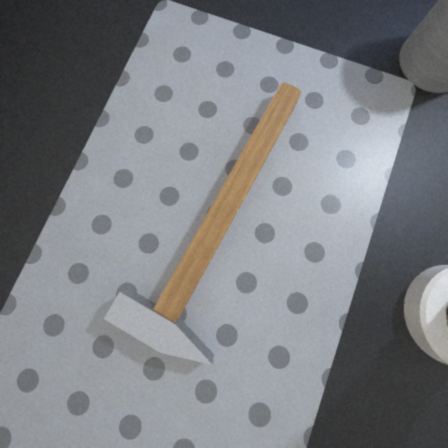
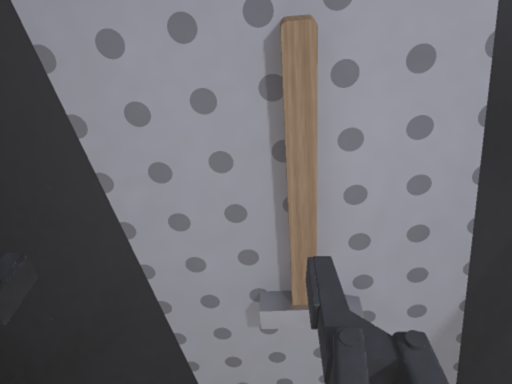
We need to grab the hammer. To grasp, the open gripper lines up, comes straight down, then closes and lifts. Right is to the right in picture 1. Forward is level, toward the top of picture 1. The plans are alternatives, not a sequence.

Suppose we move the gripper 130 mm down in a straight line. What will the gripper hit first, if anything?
Nothing

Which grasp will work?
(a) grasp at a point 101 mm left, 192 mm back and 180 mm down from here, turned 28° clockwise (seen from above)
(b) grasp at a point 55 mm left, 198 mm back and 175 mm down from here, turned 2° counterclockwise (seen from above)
(b)

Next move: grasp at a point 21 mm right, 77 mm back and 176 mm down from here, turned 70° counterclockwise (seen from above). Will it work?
No.
